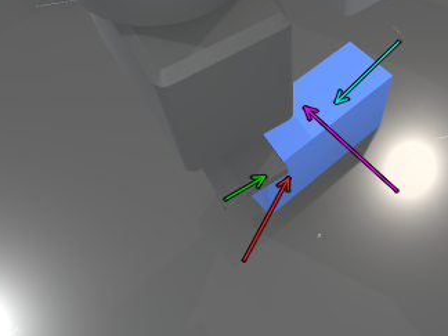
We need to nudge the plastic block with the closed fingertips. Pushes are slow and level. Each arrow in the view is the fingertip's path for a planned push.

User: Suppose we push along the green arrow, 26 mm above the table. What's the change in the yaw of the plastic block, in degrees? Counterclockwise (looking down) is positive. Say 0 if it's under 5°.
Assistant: 0
